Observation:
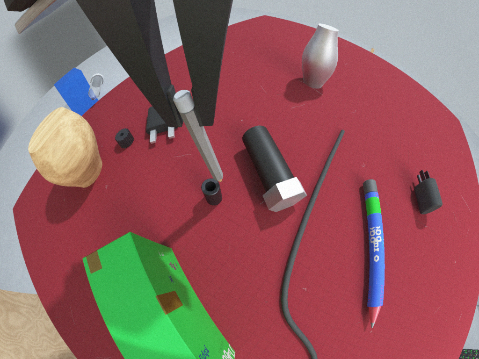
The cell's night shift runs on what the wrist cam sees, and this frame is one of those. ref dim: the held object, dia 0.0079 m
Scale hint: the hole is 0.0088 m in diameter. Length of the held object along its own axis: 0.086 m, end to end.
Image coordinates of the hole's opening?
(210, 186)
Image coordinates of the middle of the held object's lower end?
(220, 181)
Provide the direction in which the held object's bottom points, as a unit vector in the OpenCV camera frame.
[0.12, 0.44, 0.89]
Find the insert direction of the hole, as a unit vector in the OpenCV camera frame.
[0.00, 0.46, 0.89]
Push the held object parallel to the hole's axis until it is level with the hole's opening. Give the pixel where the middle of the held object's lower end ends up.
(221, 181)
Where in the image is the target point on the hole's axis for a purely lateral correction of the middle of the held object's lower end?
(210, 186)
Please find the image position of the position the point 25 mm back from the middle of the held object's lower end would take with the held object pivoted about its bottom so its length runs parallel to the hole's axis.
(217, 165)
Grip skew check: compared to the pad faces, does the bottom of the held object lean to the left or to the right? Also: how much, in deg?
7° right
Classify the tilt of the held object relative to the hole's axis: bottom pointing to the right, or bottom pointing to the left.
Right
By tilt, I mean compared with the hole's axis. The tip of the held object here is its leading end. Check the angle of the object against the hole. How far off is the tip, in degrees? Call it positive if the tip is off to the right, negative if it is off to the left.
+7°
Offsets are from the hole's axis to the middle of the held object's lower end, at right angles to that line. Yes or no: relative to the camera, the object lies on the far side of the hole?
Yes
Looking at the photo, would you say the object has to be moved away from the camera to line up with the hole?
No
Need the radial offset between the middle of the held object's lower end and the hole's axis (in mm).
9.1
